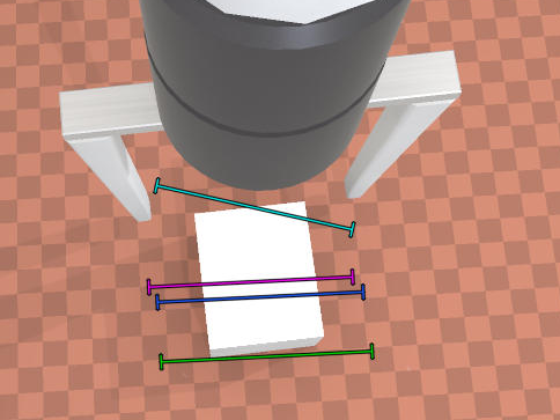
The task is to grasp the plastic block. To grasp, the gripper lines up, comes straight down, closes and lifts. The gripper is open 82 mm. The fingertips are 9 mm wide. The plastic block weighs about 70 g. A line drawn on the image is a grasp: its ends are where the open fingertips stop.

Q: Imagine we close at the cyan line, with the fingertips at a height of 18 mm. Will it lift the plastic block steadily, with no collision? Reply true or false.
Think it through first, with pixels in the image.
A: Open fingertips: [156, 185] and [352, 229]
Way in: clear.
The fingers overlap it by 16 mm from their tips.
They meet a corner or a slope.
That's too steep for friction to hold.
Answer: false
